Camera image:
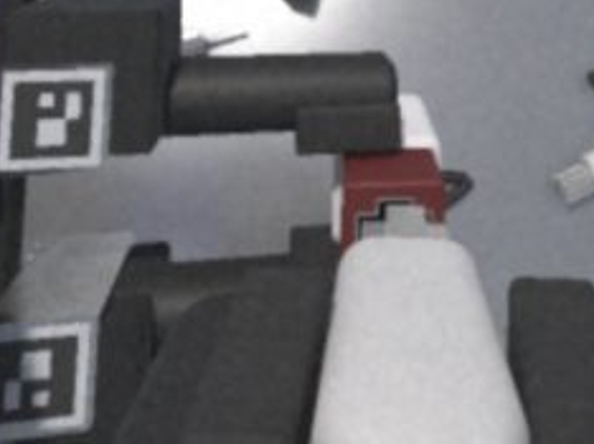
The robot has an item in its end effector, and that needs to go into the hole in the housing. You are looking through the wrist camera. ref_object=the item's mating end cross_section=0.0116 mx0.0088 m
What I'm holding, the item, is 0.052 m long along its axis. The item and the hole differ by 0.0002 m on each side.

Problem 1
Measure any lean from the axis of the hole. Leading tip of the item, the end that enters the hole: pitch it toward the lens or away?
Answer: Toward the lens
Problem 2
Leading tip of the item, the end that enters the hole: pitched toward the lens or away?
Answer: Away
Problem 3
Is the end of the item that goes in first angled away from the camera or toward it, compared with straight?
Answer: away
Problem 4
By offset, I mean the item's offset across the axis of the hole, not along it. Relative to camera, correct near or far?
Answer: Far
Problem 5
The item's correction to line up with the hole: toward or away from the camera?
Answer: Away
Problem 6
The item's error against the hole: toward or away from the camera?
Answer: Toward
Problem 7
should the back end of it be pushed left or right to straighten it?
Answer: right
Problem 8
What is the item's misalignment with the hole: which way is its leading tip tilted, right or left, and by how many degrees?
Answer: Right, 2 degrees
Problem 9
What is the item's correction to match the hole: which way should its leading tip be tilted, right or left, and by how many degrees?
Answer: Left, 2 degrees
